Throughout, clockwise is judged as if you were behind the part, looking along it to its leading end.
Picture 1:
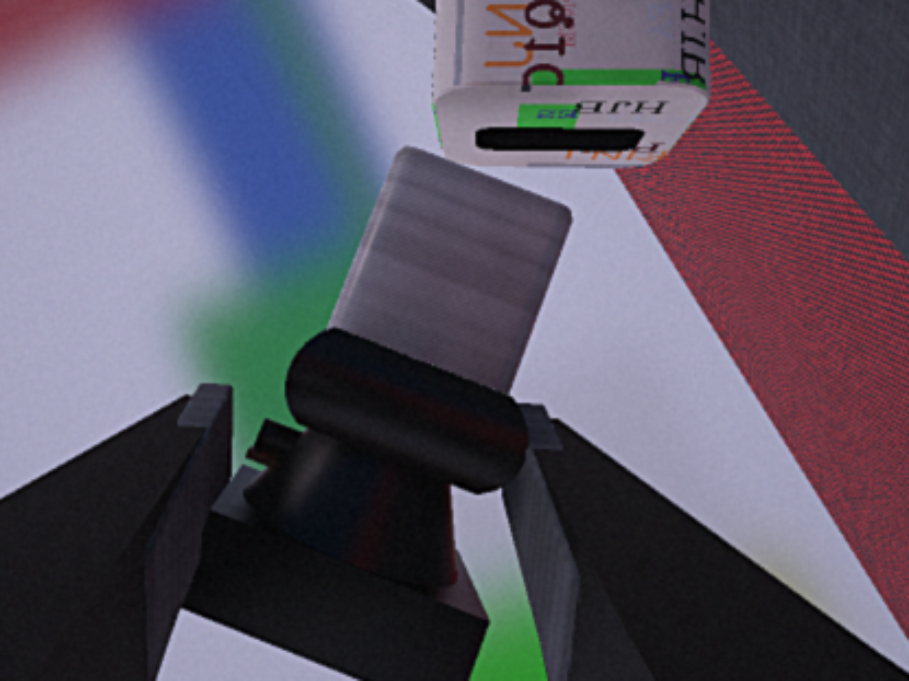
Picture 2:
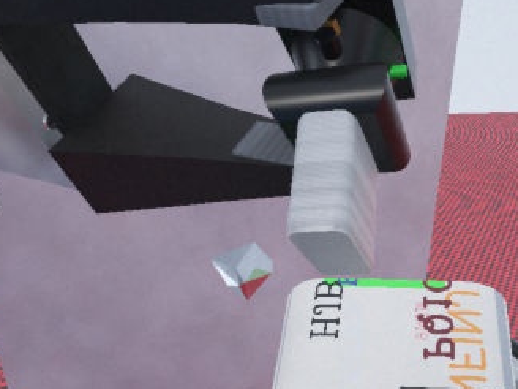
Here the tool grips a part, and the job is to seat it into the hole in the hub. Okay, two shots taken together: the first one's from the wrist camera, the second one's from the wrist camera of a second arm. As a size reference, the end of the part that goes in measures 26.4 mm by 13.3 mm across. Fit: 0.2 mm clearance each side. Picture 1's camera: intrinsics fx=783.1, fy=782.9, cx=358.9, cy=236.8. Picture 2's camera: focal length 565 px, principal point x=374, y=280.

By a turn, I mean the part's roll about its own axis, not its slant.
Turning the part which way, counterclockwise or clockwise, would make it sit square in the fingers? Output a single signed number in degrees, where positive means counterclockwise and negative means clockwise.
2

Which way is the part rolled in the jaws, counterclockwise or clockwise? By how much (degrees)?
Clockwise, 2°
